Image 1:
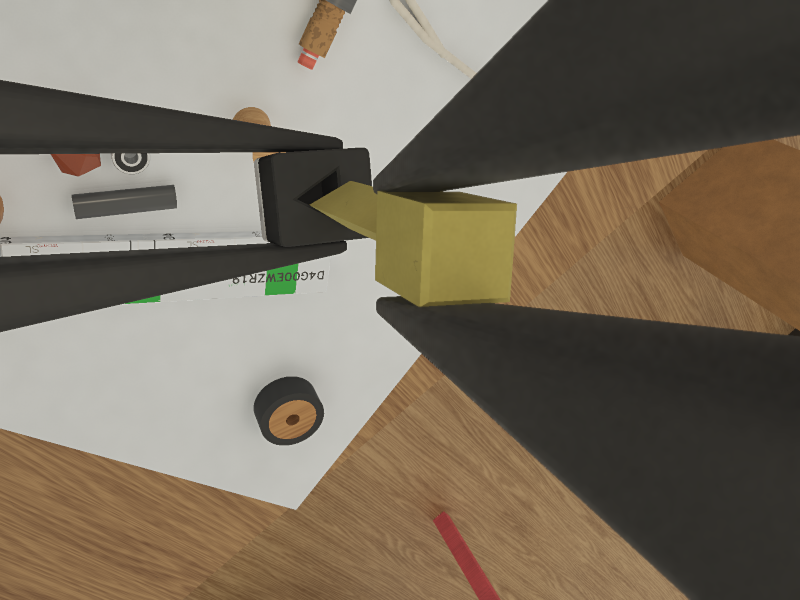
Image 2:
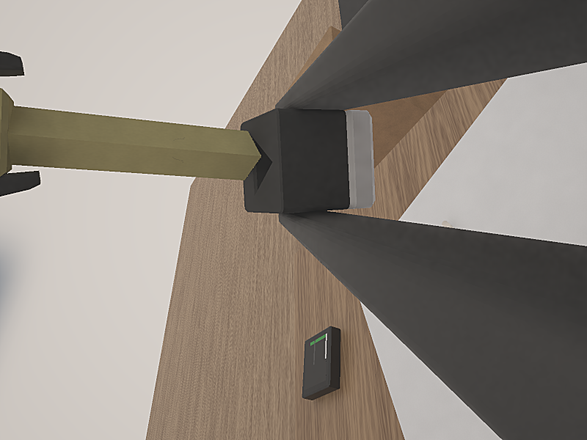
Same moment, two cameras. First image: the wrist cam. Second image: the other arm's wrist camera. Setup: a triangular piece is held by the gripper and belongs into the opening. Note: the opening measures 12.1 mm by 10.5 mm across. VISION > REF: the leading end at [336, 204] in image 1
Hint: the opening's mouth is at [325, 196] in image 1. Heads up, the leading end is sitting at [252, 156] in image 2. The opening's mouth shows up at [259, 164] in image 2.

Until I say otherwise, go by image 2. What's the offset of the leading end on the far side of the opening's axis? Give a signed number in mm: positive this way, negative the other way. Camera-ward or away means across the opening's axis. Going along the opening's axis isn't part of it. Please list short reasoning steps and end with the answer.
Image 2: leading end at [252, 156], opening at [259, 164]
Image 1: leading end at [336, 204], opening at [325, 196]
Let g be the gap along the axis, d the offset away from image 2's camera, and s the offset downward in image 2
s ≈ -2.0 mm
In image 2 it looks 1.4 mm out along the axis: 0.94 g + 0.35 d = 1.4
In image 1 it looks 2.4 mm out along the axis: 0.27 g + 0.96 d - 0.02 s = 2.4
Solving: g = 0.6 mm, d = 2.3 mm
Final answer: 2.3
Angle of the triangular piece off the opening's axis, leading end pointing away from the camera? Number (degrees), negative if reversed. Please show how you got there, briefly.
If it were straight, the triangular piece would be seen about 70° from end-on
It's seen about 70° from end-on
Its back end leans 70 - 70 = 0°
Final answer: 0
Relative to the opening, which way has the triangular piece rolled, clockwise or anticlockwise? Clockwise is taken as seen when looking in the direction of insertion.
Clockwise
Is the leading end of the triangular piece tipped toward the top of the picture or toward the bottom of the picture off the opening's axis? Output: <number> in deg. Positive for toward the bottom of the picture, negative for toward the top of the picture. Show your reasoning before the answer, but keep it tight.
Leading end at [252, 156]
50 mm back along its center line: [5, 134]
If it were straight, that would be at [6, 160]
The difference has a component of 26.1 px toward the top of the picture
At about 5.3 px/mm, that's 26.1 / 5.3 = 4.9 mm
Its back end leans asin(4.9 / 50) = 6° that way, so its leading end points toward the bottom of the picture
Final answer: 6
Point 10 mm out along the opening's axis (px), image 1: [337, 196]
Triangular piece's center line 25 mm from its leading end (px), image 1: [370, 217]
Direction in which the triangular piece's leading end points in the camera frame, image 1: [-0.37, -0.22, 0.90]
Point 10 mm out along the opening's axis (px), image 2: [216, 165]
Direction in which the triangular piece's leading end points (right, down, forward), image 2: [0.91, 0.03, 0.42]
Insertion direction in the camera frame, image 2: [0.91, -0.06, 0.41]
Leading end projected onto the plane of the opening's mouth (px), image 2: [255, 156]
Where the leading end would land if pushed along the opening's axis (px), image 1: [335, 204]
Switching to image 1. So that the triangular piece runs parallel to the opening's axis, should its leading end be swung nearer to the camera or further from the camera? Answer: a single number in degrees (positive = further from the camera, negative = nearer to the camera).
0
